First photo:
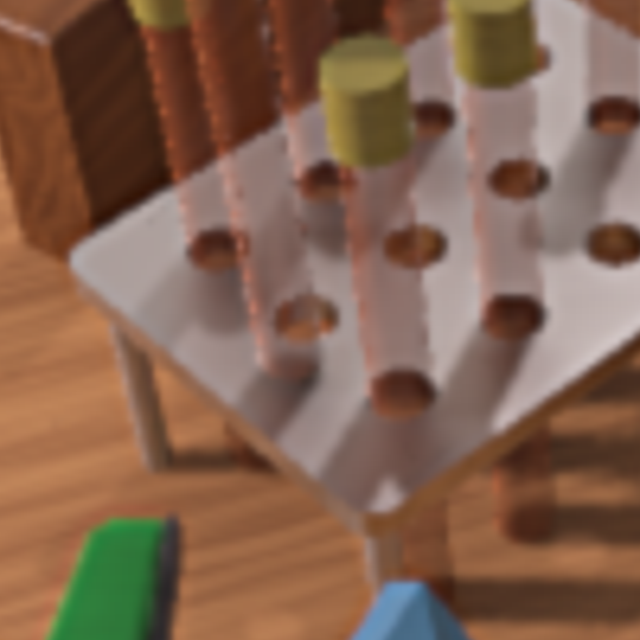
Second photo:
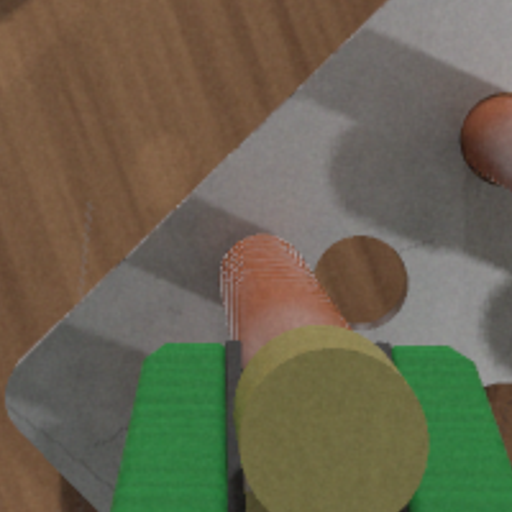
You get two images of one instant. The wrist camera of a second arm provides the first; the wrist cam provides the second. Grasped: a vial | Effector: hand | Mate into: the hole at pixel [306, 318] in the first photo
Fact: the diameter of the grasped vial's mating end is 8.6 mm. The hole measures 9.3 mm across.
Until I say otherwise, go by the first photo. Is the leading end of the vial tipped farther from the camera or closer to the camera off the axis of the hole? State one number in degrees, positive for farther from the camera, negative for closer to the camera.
-1
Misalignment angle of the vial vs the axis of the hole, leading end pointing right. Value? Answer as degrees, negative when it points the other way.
+1
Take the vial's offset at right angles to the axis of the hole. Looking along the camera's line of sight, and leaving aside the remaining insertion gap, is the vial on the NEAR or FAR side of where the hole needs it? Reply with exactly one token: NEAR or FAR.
NEAR
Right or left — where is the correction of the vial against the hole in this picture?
Right
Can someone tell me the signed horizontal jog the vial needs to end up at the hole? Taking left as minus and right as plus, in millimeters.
+2.6 mm
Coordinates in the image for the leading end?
[293, 359]
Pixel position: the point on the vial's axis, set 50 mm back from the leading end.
[237, 63]
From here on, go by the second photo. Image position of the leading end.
[262, 277]
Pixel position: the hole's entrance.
[360, 283]
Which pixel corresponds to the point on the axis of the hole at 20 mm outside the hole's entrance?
[376, 308]
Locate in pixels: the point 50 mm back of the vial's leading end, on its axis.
[288, 337]
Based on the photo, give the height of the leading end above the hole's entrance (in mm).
1.7 mm
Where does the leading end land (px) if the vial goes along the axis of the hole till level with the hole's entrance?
[262, 275]
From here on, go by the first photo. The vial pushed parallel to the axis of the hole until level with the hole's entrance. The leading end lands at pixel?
[294, 368]
